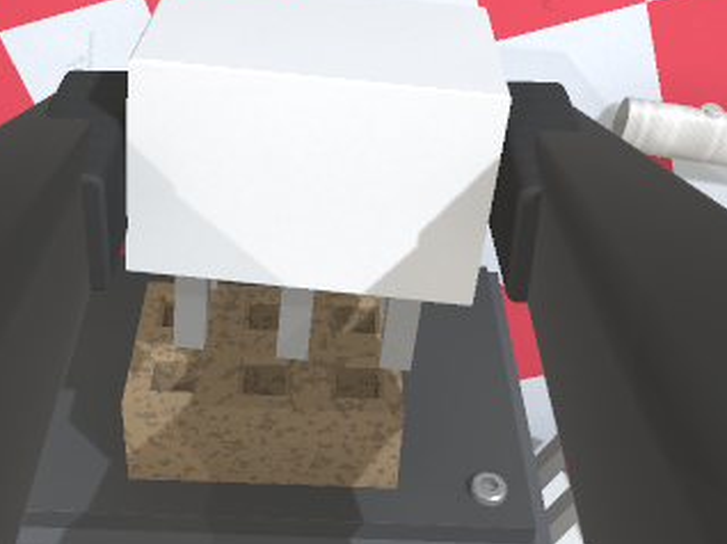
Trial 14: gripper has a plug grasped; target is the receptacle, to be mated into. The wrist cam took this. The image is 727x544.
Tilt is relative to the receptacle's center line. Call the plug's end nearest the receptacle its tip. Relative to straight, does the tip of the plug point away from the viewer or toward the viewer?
toward
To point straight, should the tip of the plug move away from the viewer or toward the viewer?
away
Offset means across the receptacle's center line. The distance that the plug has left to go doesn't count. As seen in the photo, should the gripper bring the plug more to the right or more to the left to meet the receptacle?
It should bring it more to the left.
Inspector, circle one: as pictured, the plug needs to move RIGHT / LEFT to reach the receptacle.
Left
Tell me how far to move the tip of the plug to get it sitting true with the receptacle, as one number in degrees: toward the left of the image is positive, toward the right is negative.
-3.6°
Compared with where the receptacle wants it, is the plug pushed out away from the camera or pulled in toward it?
Pulled in
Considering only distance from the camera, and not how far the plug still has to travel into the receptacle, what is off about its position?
It is too close to the camera
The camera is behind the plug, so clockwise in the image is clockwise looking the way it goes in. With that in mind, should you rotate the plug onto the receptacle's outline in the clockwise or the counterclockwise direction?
Rotate it in the counterclockwise direction.
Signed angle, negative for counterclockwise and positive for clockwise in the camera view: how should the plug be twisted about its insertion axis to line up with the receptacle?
-2.2°
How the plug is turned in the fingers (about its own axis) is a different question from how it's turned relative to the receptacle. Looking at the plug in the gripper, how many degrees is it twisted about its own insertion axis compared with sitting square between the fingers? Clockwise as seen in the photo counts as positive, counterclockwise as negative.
2.0°
